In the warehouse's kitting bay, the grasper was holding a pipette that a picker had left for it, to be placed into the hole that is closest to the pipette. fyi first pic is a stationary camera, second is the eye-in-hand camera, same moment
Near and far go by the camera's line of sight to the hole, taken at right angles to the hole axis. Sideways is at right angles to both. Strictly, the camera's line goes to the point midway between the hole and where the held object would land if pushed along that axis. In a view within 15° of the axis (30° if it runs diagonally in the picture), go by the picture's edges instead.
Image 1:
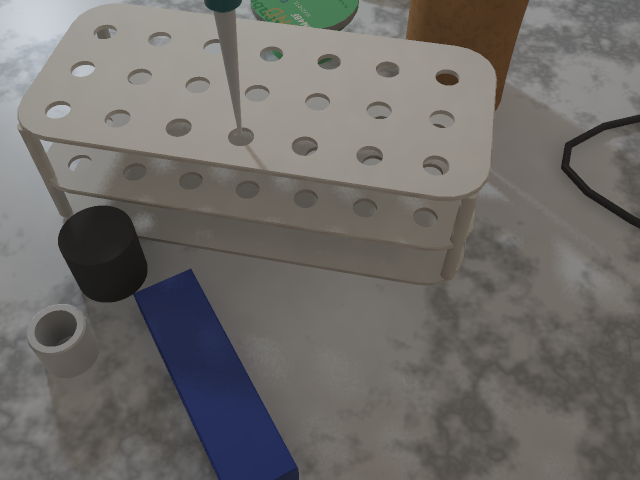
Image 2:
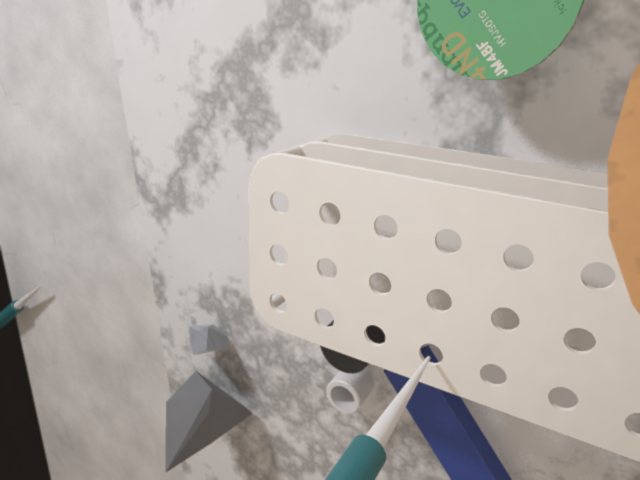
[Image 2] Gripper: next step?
It's lined up and straight, so slide it straight in.
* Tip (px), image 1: (240, 133)
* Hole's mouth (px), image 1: (241, 136)
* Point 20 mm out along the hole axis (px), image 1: (235, 90)
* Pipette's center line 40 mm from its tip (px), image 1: (227, 32)
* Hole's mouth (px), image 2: (430, 354)
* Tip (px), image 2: (428, 357)
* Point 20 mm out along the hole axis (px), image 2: (411, 385)
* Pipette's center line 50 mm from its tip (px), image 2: (369, 450)
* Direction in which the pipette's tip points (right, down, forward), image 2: [0.50, -0.31, 0.81]
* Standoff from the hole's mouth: 1.8 mm
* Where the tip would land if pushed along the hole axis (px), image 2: (430, 355)
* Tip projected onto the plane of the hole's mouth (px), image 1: (240, 137)
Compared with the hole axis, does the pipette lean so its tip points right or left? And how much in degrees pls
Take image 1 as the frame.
0 deg
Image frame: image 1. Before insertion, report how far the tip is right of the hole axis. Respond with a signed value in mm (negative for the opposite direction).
-0.2
